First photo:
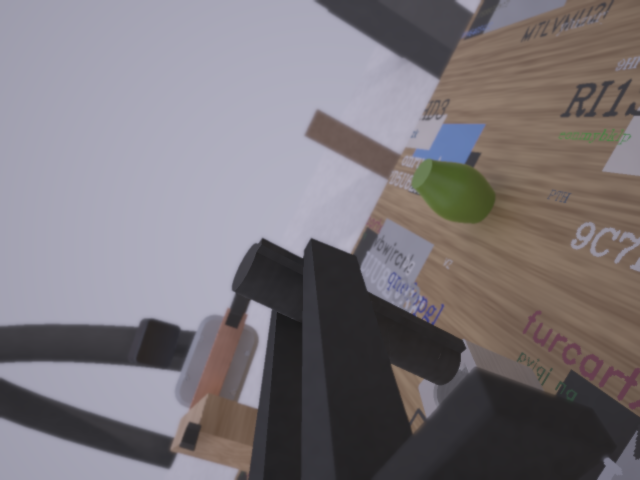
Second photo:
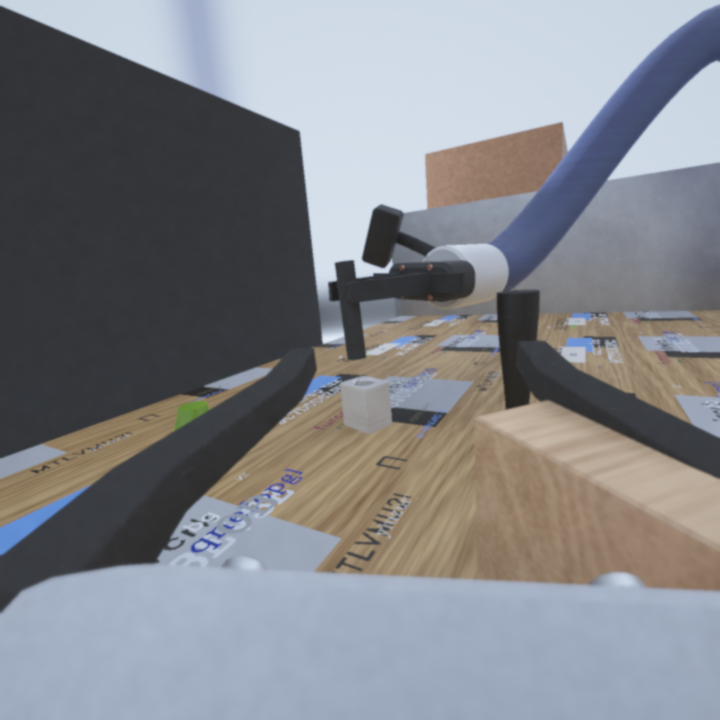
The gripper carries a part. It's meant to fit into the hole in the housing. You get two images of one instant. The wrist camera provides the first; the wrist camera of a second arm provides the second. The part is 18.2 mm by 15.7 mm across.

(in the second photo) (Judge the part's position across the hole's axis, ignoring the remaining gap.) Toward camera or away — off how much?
16.3 mm away from the camera.
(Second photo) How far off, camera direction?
16.3 mm too far from the camera.
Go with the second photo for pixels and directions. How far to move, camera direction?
16.3 mm toward the camera.
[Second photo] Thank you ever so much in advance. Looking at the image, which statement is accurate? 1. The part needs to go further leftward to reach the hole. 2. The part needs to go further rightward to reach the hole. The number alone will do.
2
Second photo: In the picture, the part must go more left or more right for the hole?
More right
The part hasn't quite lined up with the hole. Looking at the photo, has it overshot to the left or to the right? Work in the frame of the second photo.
It has overshot to the left.
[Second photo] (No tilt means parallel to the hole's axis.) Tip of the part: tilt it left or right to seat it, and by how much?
Left by 2°
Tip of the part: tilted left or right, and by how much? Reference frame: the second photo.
Right by 2°
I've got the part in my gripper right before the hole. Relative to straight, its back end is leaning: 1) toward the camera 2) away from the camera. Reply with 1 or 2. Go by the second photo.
2
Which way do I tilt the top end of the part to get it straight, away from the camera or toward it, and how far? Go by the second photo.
Toward the camera, 3 degrees
